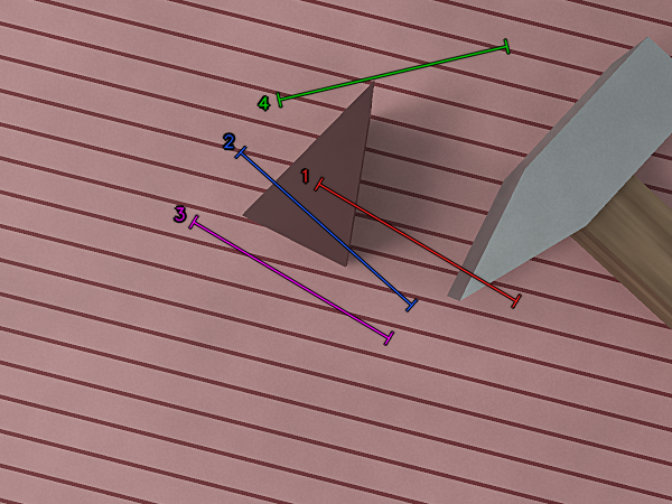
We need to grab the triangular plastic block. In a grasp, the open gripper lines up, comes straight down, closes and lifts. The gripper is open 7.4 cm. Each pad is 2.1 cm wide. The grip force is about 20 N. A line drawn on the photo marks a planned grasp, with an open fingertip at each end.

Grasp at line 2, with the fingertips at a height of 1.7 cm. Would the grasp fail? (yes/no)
no
